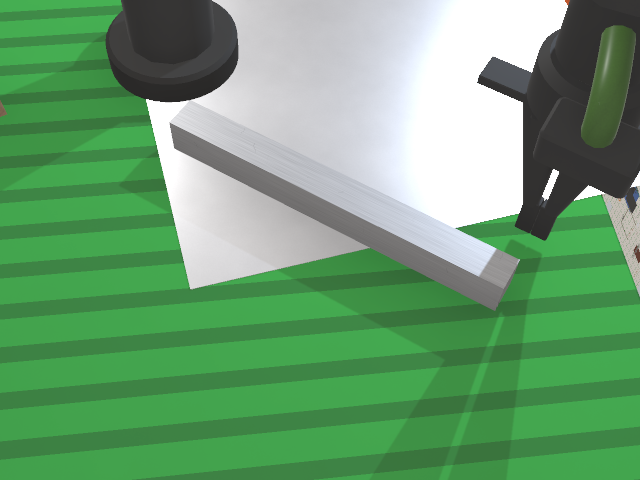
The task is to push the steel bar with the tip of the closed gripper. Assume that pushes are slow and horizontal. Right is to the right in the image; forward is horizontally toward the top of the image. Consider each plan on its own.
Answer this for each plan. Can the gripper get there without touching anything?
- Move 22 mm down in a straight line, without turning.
No.
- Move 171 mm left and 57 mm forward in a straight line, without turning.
No.
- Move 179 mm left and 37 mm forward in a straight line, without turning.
No.
